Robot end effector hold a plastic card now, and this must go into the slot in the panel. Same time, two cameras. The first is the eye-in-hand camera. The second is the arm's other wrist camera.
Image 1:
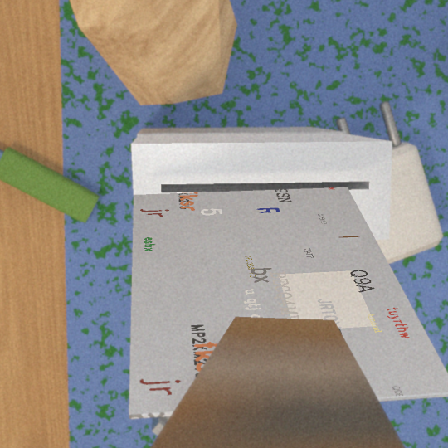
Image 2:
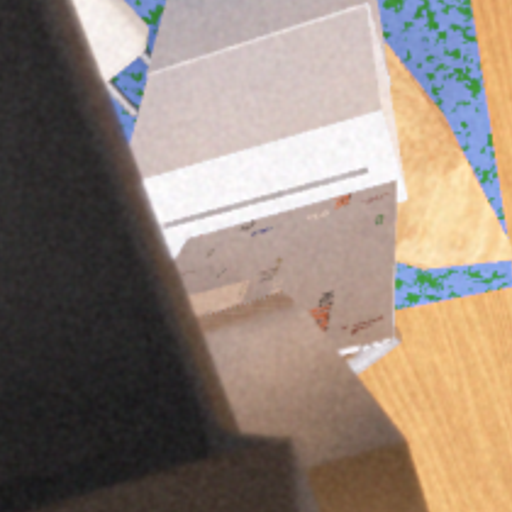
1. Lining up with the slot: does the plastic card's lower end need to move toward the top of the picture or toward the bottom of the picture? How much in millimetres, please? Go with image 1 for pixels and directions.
0.4 mm up
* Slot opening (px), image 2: [262, 199]
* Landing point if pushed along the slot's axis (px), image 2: [289, 190]
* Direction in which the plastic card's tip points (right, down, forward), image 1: [-0.14, -0.52, 0.84]

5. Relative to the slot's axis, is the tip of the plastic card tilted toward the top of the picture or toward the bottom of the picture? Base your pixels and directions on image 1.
Up

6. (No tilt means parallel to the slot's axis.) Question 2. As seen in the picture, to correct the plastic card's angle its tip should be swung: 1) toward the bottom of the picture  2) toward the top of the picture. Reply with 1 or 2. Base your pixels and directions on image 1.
1
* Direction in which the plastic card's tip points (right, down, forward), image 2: [0.16, -0.42, 0.90]
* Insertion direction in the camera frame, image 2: [0.04, -0.66, 0.75]
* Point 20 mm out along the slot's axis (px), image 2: [259, 246]
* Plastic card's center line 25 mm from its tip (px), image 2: [276, 246]
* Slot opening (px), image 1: [266, 186]
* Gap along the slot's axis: 9.1 mm
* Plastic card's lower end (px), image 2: [289, 211]
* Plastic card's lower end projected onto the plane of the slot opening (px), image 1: [239, 188]

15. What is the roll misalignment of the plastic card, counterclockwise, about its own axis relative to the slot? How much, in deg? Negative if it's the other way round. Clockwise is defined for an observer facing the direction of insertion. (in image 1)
1

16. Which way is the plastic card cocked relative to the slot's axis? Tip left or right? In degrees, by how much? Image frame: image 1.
1 degree left
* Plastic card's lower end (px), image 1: [242, 192]
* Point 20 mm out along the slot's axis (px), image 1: [276, 195]
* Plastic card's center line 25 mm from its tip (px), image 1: [253, 236]
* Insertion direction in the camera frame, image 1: [-0.13, -0.23, 0.96]
